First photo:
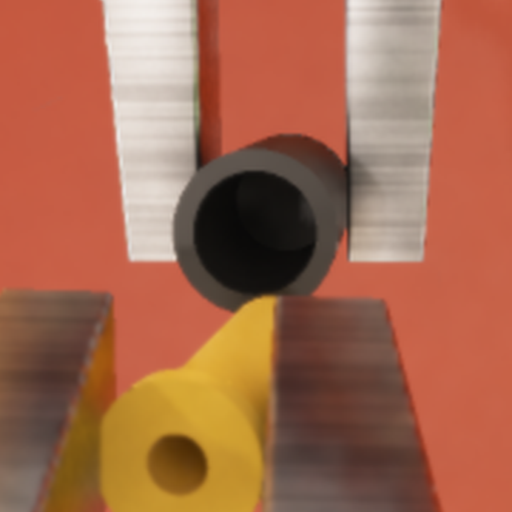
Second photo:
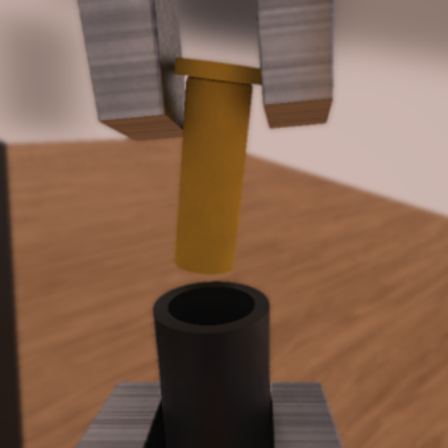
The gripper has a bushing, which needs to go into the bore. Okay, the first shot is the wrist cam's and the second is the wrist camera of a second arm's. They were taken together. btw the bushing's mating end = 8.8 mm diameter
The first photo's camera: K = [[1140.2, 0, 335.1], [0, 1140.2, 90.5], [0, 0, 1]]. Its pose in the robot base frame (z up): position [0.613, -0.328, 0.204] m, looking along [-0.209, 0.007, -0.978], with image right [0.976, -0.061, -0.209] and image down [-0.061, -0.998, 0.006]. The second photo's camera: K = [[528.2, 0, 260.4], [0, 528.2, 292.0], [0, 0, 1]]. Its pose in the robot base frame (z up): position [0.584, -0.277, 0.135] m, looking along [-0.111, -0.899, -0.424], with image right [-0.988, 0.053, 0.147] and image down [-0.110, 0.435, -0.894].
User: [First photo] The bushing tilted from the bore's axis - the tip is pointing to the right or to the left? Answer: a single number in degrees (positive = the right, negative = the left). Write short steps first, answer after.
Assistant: Tip at (273, 344)
20 mm back along its center line: (209, 424)
If it were straight, that would be at (242, 407)
The difference has a component of 33.6 px to the left
At about 13.52 px/mm, that's 33.6 / 13.52 = 2.5 mm
Its tail end leans asin(2.5 / 20) = 7° that way, so its tip points to the right
=> 7

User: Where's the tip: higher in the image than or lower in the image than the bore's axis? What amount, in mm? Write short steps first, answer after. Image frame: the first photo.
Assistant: Tip at (273, 344), bore at (254, 232)
Gap along the axis ≈ 1.7 mm
Pushed straight in, it lands at (275, 339)
Its miss has a component of 107.0 px toward the bottom of the picture
Scale that way ≈ 10.82 px/mm
Offset = 107.0 / 10.82 = 9.9 mm
=> Lower, 9.9 mm

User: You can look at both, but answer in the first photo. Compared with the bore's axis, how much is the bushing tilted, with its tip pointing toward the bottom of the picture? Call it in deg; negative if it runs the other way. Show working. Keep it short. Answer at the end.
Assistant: Tip at (273, 344)
20 mm back along its center line: (209, 424)
If it were straight, that would be at (242, 407)
The difference has a component of 18.6 px toward the bottom of the picture
At about 13.59 px/mm, that's 18.6 / 13.59 = 1.4 mm
Its tail end leans asin(1.4 / 20) = 4° that way, so its tip points toward the top of the picture
=> -4
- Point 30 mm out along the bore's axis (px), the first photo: (195, 292)
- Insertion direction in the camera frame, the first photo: [0.06, -0.01, 1.00]
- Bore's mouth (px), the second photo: (211, 304)
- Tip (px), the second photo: (204, 264)
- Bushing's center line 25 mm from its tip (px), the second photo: (219, 84)
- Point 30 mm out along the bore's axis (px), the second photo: (199, 56)
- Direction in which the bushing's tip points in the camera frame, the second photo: [-0.12, 0.92, 0.36]
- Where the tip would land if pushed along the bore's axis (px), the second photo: (204, 275)

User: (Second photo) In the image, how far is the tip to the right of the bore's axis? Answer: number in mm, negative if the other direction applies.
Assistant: -0.7

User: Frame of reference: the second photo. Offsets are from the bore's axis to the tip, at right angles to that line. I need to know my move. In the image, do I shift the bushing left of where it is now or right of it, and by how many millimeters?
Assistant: Right of it, 0.7 mm

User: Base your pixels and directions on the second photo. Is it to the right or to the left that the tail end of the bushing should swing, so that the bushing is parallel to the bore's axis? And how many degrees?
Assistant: Left, 8°

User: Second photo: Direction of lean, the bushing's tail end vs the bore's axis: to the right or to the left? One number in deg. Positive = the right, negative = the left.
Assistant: 8

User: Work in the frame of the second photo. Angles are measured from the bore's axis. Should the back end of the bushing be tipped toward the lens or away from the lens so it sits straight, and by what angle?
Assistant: Toward the lens, 3°

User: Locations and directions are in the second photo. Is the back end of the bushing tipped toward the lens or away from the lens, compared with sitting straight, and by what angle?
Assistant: Away from the lens, 3°
